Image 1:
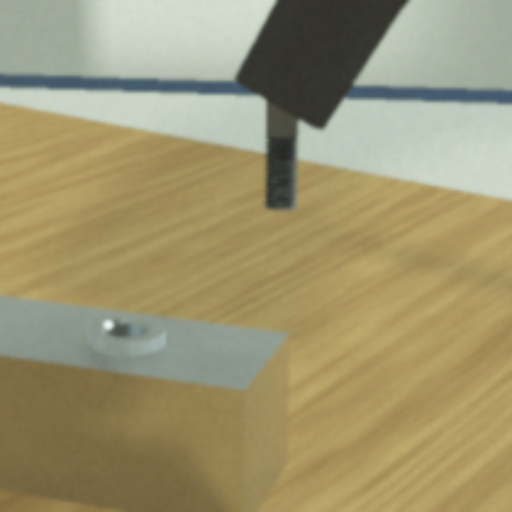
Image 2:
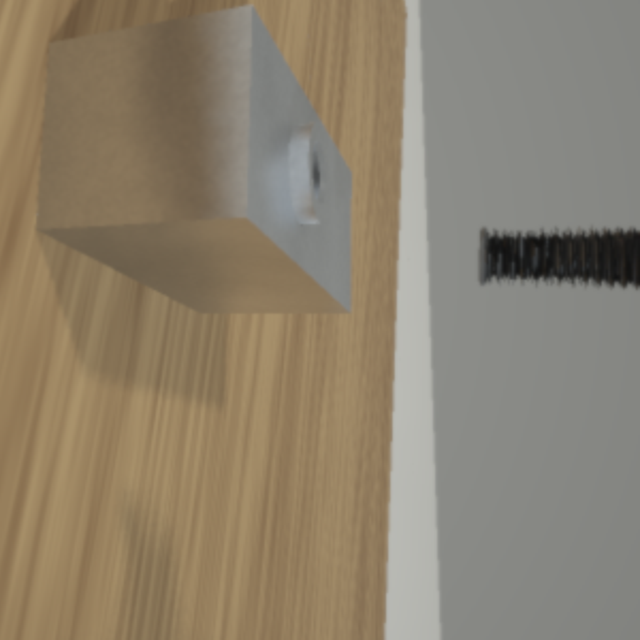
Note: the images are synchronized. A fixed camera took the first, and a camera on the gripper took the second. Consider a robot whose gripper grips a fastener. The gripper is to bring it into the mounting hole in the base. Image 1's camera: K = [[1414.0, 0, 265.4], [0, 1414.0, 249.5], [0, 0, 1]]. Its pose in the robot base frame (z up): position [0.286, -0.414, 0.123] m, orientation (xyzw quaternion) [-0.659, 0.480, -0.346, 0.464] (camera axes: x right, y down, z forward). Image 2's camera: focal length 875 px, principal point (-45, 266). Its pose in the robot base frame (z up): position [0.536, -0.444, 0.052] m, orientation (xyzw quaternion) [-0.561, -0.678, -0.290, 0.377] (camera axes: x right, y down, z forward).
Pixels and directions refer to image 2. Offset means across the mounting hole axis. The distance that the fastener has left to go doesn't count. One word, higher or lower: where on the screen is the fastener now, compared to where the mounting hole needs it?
lower

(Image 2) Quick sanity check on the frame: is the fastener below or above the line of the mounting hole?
Below

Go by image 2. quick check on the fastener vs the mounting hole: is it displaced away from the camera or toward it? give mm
toward the camera, 26.3 mm

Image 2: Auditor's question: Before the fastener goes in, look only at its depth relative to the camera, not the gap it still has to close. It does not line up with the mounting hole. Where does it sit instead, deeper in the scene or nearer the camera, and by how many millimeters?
Nearer the camera, 26.3 mm
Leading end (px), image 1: (280, 207)
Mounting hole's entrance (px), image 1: (127, 328)
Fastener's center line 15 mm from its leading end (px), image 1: (281, 123)
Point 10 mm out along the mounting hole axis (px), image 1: (125, 274)
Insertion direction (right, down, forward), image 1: [-0.01, 0.94, 0.33]
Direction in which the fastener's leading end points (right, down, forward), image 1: [-0.01, 0.96, 0.29]
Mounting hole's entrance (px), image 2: (319, 173)
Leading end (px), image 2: (480, 256)
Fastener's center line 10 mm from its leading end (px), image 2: (606, 257)
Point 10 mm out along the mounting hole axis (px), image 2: (401, 166)
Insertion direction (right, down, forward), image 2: [-0.84, 0.03, 0.55]
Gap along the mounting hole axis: 19.4 mm
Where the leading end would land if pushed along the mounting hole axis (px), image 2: (276, 262)
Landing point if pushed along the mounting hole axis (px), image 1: (279, 309)
